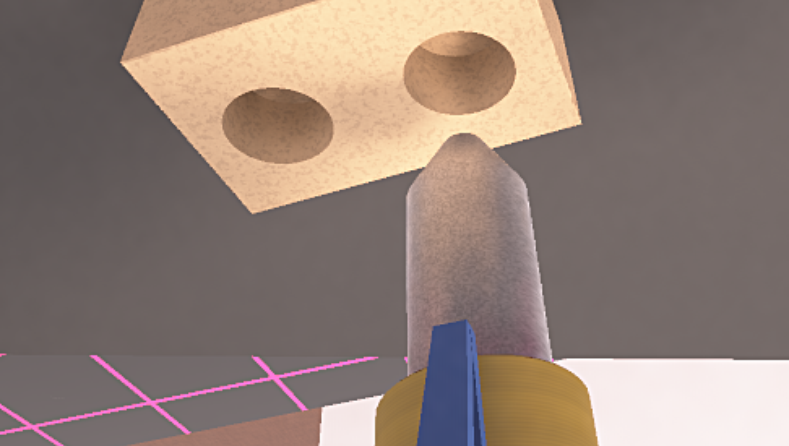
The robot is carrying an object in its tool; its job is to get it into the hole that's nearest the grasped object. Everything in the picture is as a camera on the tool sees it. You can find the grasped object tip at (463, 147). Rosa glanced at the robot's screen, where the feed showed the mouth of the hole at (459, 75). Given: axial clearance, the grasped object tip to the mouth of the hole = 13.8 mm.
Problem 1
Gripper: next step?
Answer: Shift the object 4.4 mm nearer to the camera. Then guide it straight in.
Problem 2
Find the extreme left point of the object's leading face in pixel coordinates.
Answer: (442, 149)
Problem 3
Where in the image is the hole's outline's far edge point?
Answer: (462, 114)
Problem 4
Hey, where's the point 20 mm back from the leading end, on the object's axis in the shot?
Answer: (470, 240)
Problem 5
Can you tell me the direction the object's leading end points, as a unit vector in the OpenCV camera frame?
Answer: [-0.09, -0.67, 0.73]
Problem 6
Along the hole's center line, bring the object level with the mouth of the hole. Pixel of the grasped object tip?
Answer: (459, 92)
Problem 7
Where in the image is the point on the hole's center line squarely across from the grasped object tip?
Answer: (463, 129)
